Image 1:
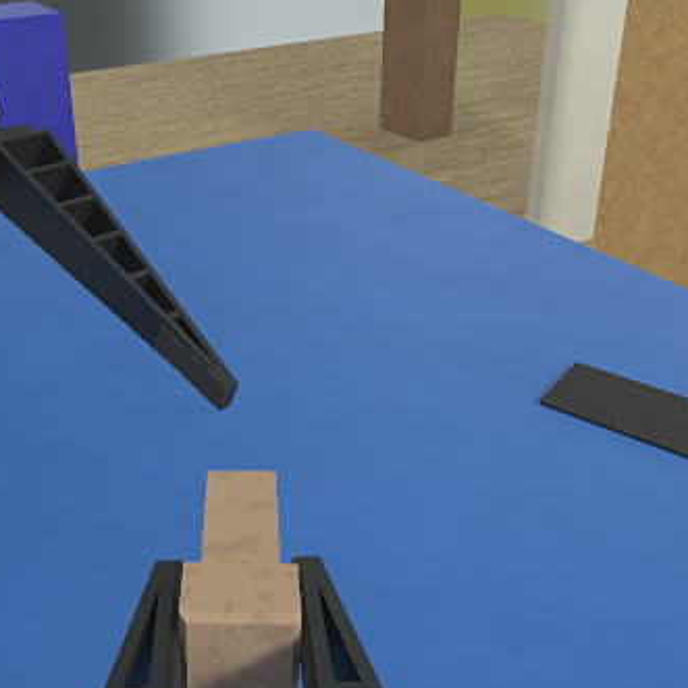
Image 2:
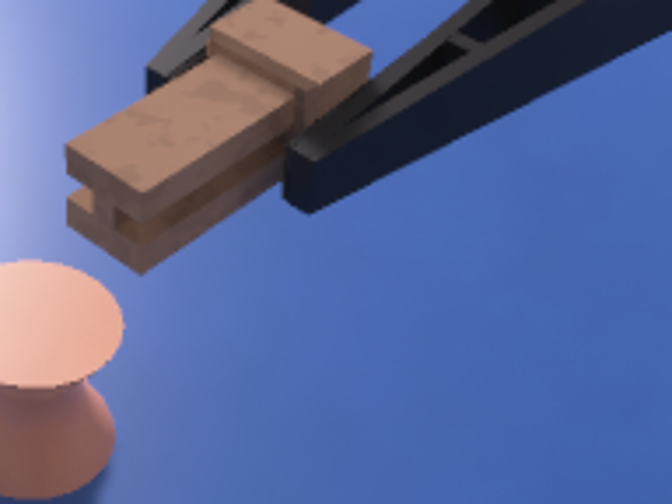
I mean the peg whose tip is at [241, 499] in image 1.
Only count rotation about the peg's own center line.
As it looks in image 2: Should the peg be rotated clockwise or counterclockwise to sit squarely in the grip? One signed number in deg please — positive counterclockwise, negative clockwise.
-1.7
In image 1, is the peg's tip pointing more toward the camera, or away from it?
Away
